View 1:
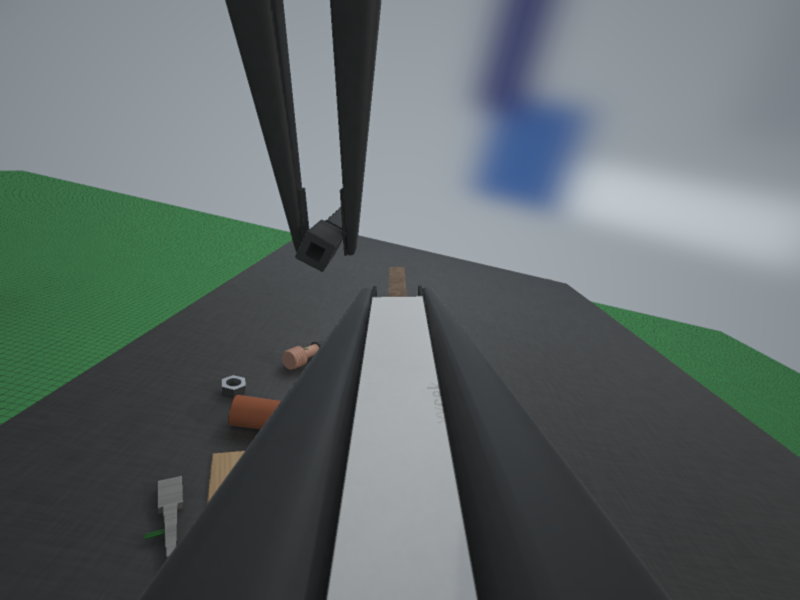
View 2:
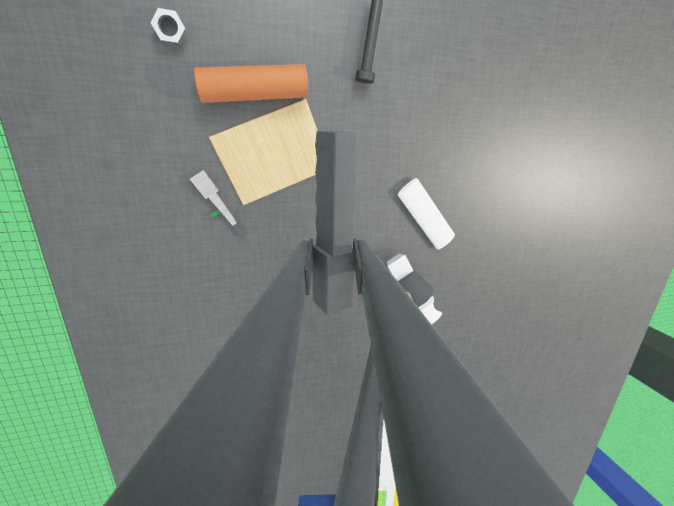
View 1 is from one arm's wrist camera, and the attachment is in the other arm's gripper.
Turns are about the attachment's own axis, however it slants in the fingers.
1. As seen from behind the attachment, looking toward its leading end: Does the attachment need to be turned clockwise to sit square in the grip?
Yes
